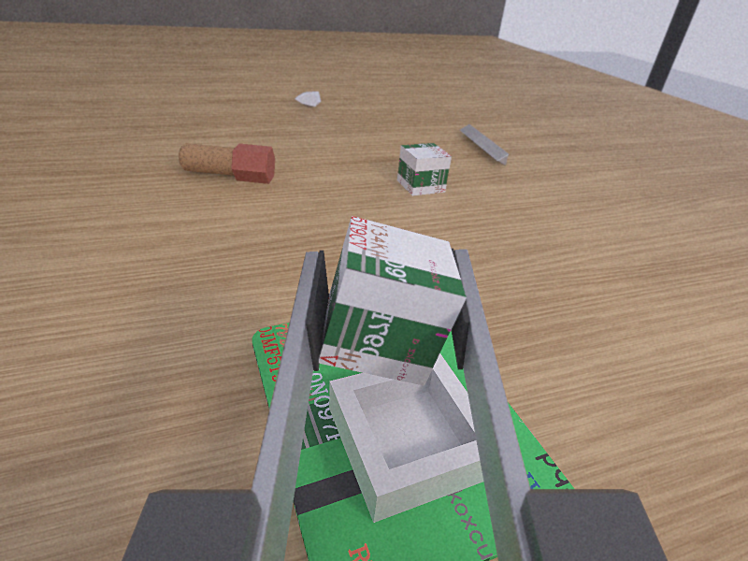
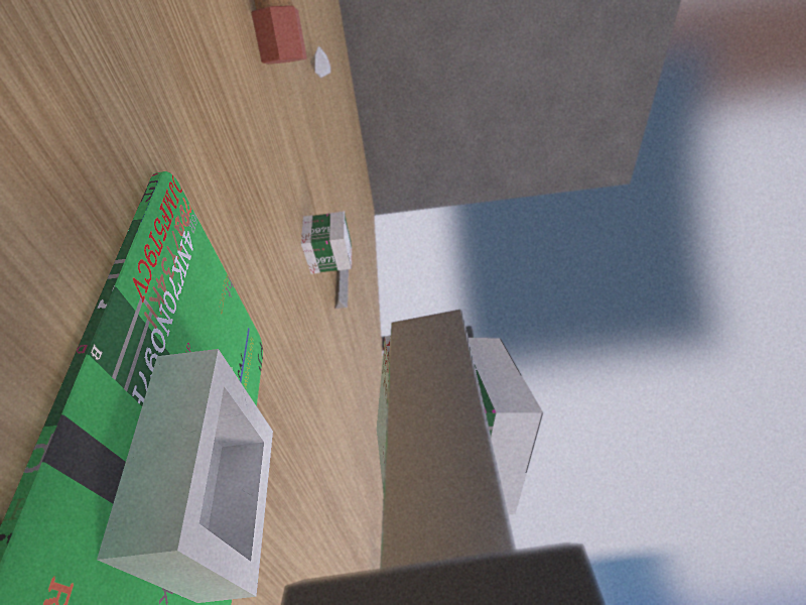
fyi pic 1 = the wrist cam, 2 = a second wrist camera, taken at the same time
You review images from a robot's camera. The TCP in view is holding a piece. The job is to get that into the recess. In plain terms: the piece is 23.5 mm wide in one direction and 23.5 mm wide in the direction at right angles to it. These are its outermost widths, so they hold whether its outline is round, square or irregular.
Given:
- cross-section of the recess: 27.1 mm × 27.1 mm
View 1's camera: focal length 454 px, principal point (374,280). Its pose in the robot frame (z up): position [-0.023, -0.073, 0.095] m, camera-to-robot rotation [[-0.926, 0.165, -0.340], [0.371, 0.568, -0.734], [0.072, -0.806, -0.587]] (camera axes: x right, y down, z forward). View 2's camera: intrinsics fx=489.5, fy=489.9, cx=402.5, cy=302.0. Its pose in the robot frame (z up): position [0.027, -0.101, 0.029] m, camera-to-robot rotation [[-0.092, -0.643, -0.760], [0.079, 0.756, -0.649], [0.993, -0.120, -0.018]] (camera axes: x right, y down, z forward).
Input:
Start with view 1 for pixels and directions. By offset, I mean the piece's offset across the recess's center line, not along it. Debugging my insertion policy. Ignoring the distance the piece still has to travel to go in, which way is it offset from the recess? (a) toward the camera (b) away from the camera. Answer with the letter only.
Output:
a
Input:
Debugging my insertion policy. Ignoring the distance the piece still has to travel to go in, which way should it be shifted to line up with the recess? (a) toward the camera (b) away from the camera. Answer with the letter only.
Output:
b
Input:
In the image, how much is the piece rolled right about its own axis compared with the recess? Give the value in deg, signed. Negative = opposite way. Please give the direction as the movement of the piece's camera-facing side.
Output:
-23
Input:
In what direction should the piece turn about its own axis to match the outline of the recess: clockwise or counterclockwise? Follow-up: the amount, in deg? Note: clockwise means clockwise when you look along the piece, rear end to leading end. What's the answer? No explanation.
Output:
Counterclockwise, 23 degrees
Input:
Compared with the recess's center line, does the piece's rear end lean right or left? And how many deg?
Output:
Right, 11 degrees
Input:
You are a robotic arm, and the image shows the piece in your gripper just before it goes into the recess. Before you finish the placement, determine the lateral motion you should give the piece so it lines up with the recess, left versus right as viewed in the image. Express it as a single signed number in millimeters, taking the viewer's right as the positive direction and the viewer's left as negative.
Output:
+13 mm
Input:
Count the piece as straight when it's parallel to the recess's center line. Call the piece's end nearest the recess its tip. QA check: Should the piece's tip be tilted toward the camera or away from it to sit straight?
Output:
The tip should be tilted 6° away from the camera.
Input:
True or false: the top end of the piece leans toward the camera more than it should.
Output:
False
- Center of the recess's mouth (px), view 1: (413,413)
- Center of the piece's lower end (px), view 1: (372,339)
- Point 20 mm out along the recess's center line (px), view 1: (423,365)
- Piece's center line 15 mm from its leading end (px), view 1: (391,287)
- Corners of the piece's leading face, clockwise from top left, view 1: (327,300), (415,320), (424,385), (317,363)
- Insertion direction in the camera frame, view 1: [-0.07, 0.81, 0.59]
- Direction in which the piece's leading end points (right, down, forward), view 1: [-0.28, 0.82, 0.50]
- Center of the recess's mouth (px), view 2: (237,475)
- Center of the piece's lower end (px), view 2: (385,422)
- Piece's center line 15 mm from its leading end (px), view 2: (463,421)
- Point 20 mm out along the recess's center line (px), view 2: (331,464)
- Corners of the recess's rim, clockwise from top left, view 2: (224,386), (264,442), (250,561), (199,523)
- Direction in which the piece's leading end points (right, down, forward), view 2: [-0.99, -0.03, -0.15]
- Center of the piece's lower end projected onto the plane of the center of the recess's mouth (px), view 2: (209,442)
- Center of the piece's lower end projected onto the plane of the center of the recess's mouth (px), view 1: (363,427)
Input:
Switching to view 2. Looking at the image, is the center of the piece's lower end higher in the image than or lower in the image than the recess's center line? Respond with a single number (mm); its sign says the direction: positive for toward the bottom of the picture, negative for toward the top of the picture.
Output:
-7
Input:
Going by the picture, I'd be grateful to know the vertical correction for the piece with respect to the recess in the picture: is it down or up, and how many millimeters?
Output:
Down, 7 mm
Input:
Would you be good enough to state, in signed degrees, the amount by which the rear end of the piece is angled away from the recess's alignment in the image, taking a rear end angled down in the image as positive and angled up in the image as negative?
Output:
+6°
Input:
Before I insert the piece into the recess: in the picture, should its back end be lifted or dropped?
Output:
Lifted
